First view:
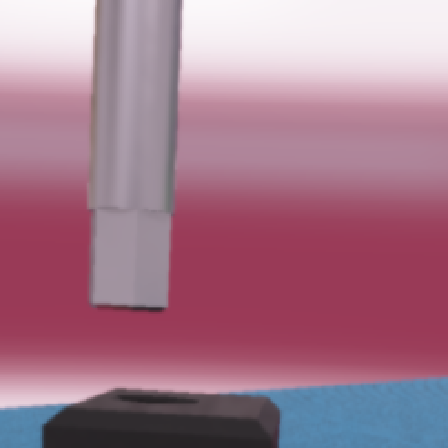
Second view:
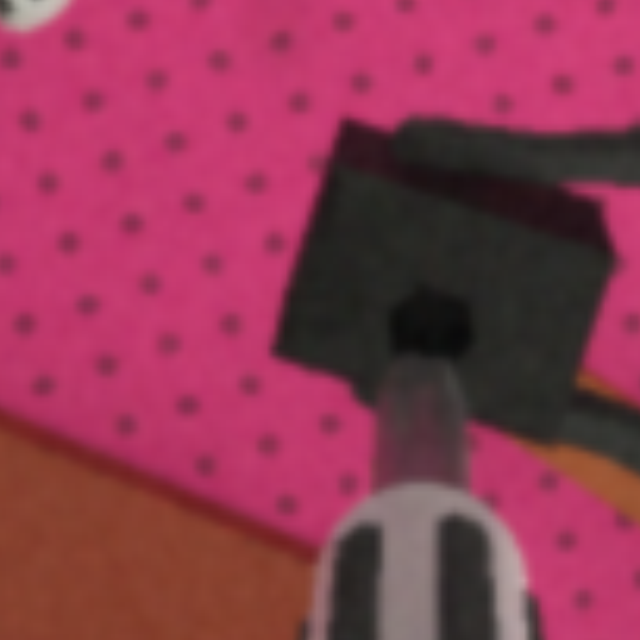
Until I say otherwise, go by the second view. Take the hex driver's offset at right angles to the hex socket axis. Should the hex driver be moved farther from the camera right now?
No
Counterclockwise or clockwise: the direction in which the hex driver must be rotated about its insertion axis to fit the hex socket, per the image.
clockwise
